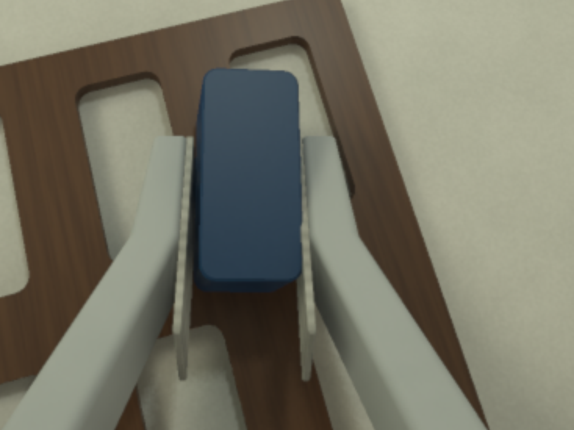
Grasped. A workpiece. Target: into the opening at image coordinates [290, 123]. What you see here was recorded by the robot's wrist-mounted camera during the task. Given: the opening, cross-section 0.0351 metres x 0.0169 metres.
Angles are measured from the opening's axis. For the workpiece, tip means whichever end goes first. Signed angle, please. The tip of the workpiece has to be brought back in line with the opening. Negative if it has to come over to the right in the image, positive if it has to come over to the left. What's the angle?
-3°
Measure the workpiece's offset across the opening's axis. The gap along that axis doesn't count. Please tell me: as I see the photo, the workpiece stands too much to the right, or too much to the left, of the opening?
Too much to the left
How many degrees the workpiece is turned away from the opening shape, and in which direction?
15° clockwise
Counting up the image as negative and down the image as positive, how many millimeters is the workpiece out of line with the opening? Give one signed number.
+14.6 mm
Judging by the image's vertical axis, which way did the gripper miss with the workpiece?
Down
